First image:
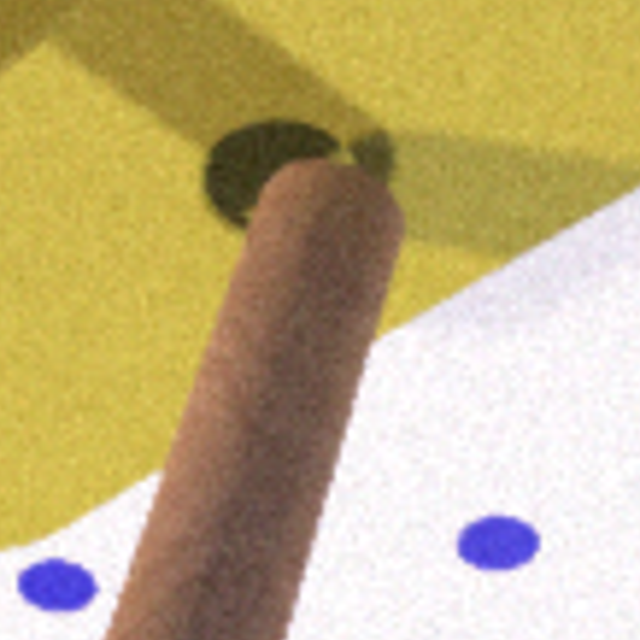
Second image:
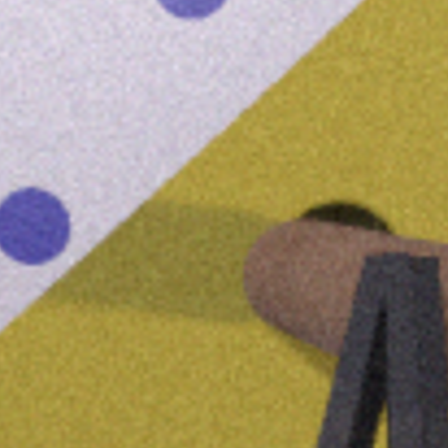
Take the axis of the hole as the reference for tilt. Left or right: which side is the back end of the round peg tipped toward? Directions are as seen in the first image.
Left

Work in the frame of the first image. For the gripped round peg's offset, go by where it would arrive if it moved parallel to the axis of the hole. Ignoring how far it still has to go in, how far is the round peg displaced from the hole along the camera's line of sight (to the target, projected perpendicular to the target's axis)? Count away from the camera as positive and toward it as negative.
-0.9 mm

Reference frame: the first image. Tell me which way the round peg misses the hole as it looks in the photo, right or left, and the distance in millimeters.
Right, 3.9 millimeters

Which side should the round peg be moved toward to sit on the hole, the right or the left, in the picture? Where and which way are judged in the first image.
left
